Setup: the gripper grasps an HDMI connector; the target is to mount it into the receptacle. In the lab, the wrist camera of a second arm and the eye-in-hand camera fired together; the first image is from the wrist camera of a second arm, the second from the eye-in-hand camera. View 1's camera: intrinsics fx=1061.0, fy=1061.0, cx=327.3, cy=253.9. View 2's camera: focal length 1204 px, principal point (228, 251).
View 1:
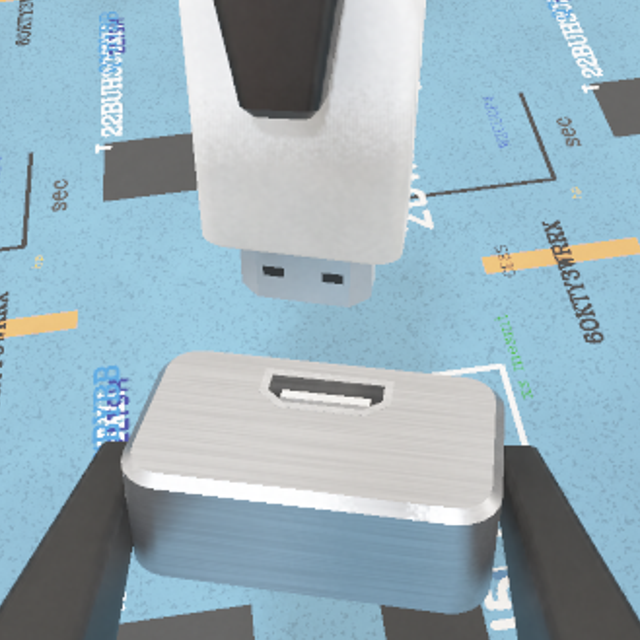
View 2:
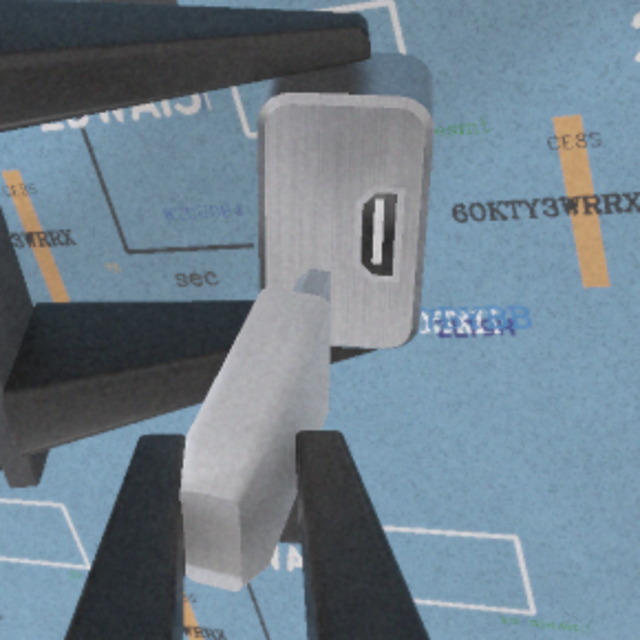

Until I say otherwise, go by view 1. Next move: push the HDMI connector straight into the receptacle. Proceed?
Not yet. Swing the HDMI connector's rear end 10.8 degrees further from the camera, pivoting on its tip. Shift the HDMI connector 2.1 mm to the right and 7.6 mm further from the camera. Then slide it straight in.
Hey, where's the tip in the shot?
(306, 288)
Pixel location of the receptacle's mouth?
(325, 393)
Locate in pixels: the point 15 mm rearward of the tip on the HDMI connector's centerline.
(306, 181)
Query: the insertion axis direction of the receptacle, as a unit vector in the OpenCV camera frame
[0.00, 0.84, 0.55]
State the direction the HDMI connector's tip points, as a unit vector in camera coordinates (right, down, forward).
[-0.01, 0.72, 0.69]
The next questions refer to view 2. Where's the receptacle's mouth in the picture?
(378, 234)
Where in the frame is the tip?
(314, 310)
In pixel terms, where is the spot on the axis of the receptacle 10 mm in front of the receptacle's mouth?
(375, 272)
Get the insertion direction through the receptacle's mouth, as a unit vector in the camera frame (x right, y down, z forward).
[0.14, -0.54, 0.83]
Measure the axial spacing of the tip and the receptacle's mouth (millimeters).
21.2 mm
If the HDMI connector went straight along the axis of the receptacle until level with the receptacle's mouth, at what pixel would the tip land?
(325, 227)
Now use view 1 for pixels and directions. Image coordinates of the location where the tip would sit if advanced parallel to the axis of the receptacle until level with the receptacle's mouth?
(308, 435)
